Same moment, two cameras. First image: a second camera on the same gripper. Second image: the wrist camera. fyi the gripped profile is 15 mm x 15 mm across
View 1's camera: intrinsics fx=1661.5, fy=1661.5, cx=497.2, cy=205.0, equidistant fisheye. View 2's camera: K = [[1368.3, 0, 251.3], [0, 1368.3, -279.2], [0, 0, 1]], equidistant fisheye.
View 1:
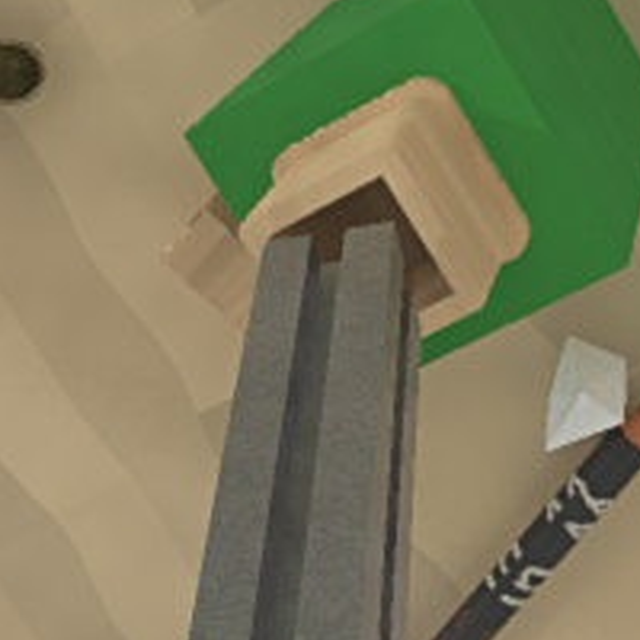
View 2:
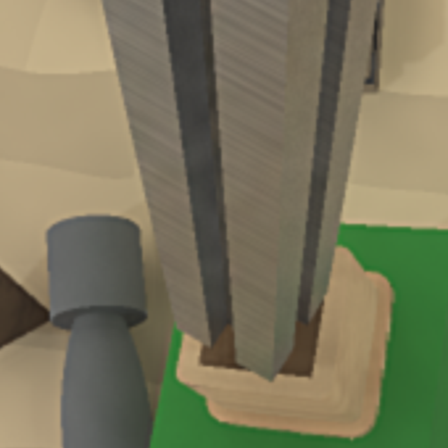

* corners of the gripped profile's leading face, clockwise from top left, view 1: [264, 242], [393, 221], [421, 328], [297, 347]
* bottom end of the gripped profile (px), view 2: [252, 311]
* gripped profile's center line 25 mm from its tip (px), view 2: [251, 261]
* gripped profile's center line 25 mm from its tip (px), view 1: [327, 424]
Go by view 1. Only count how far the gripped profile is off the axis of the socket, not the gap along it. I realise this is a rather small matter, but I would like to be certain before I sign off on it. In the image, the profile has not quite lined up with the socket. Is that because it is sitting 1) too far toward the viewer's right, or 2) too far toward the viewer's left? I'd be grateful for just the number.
2
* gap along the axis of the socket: 6 mm
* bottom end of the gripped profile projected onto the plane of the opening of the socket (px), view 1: [355, 267]
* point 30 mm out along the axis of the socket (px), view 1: [291, 374]
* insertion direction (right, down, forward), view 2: [0.26, 0.61, 0.75]
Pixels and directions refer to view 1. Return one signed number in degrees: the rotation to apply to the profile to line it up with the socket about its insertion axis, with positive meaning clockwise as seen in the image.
-21
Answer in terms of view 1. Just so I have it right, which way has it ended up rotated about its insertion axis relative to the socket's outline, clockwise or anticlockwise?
Clockwise
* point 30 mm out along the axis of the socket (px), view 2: [200, 257]
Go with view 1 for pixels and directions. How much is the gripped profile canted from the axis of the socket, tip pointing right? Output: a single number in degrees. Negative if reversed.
-9
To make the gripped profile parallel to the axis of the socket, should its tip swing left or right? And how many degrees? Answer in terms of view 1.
9 degrees right
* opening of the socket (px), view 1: [360, 265]
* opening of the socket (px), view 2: [263, 315]
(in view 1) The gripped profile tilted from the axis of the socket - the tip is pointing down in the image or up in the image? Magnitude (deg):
12 degrees up
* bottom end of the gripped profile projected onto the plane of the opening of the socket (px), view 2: [263, 320]
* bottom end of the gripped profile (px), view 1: [344, 286]
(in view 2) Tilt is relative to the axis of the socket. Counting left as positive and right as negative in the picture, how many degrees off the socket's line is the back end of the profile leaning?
-15°
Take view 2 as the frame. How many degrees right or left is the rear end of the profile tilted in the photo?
15° right.
